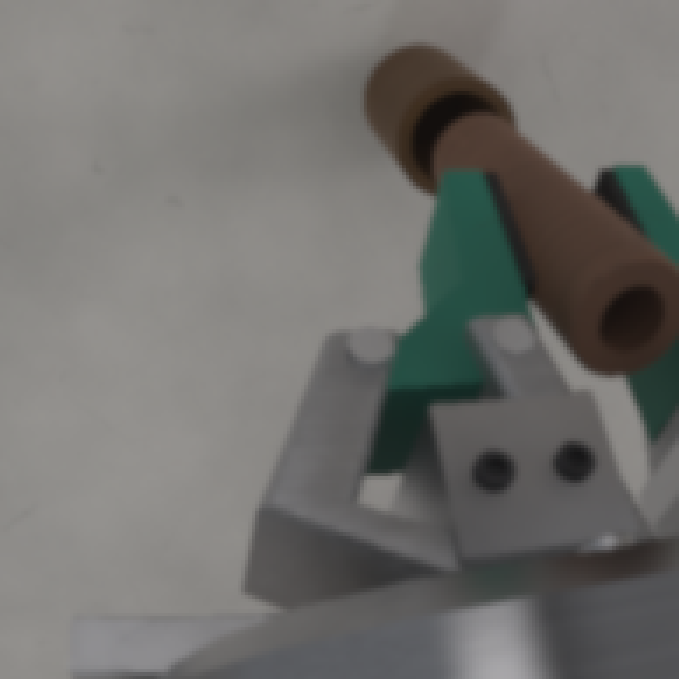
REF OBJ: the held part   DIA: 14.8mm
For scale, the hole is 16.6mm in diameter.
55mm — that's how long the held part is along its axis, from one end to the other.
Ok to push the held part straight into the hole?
Yes. It's lined up and straight, so push it straight in.
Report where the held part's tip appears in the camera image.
(477, 158)
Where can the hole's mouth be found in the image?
(458, 139)
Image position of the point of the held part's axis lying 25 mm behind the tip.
(535, 217)
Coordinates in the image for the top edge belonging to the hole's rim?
(462, 90)
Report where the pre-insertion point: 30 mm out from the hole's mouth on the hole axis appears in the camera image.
(521, 203)
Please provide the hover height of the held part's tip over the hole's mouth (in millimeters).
10.3
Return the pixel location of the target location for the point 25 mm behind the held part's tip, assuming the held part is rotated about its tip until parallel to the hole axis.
(535, 217)
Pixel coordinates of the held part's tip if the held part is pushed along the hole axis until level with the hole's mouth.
(458, 139)
